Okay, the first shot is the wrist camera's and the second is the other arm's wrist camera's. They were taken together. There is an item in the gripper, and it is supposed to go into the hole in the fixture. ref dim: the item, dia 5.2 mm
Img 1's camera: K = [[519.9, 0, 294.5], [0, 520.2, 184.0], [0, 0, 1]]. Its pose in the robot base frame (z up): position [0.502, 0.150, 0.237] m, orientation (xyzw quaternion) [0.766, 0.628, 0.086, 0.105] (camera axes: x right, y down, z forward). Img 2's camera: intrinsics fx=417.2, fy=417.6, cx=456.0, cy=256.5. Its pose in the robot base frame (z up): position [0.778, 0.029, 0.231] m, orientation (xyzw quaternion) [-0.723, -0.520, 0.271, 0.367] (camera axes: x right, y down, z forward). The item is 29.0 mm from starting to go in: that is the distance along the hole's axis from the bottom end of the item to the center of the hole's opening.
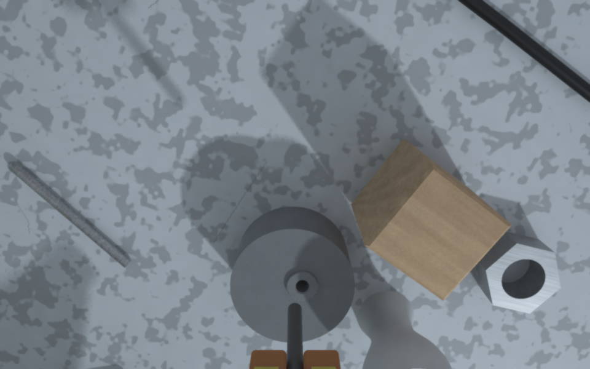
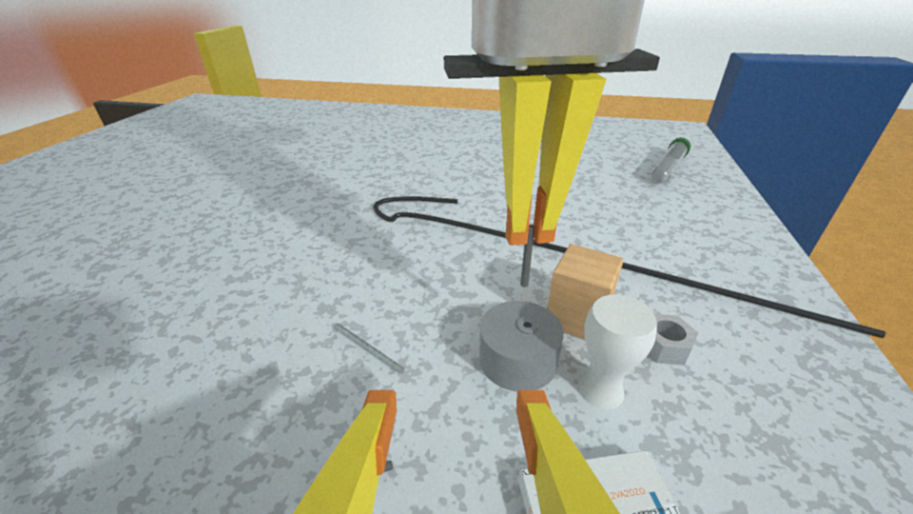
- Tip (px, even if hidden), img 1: (294, 308)
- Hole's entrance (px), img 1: (302, 286)
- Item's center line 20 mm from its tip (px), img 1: (294, 336)
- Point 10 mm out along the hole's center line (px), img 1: (302, 297)
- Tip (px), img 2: (524, 285)
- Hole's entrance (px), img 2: (527, 324)
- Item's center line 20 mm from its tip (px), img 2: (527, 259)
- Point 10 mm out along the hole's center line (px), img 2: (528, 313)
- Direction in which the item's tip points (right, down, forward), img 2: [0.01, 0.82, 0.57]
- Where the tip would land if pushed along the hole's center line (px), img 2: (520, 318)
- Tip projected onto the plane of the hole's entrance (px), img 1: (294, 274)
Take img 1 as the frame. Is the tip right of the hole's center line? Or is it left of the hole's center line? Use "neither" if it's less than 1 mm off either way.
Left
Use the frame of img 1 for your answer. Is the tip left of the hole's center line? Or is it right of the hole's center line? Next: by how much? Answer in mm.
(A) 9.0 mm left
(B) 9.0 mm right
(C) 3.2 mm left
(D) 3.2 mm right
C
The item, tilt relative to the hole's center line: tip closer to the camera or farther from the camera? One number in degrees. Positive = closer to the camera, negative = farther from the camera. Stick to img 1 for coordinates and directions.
-1
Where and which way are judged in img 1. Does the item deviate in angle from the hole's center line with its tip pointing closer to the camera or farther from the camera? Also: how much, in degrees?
1° farther
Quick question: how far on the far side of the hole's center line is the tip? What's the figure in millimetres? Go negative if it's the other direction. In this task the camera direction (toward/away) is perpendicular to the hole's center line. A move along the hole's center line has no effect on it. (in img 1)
-5.8
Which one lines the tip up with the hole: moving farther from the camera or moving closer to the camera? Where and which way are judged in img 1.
Farther
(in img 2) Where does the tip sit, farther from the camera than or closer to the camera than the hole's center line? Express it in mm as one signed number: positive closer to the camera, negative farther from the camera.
-4.3
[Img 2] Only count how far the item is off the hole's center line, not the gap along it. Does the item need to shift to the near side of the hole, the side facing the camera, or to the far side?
near
